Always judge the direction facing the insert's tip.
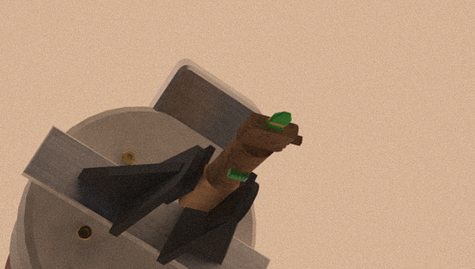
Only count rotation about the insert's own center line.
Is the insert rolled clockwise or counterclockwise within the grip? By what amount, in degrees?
Counterclockwise, 17 deg
